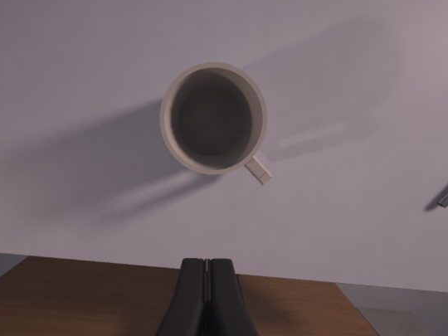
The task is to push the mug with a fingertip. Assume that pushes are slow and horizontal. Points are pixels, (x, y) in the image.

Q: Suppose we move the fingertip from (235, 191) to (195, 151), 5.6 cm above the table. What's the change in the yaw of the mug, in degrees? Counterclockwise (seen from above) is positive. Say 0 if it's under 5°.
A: -33
